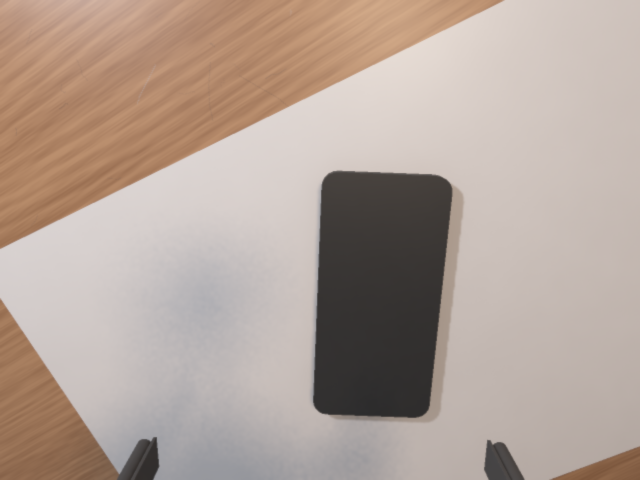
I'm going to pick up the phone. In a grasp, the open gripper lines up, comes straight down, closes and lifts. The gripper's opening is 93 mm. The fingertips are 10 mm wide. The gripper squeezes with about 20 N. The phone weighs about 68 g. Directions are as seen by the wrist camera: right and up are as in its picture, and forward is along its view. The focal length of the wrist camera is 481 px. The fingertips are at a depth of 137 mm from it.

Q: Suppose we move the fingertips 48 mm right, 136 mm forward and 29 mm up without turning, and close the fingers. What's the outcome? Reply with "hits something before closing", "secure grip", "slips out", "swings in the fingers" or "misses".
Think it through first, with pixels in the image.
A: Open fingertips: (324, 295) and (488, 296)
Their height above the table: 4 mm
Way in: a finger hits the phone at (323, 290).
Answer: hits something before closing

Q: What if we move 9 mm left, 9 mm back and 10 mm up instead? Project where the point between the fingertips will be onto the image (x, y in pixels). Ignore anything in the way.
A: (289, 431)

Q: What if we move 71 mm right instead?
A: (572, 453)

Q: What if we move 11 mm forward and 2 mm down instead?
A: (321, 443)

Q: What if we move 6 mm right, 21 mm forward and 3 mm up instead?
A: (340, 416)
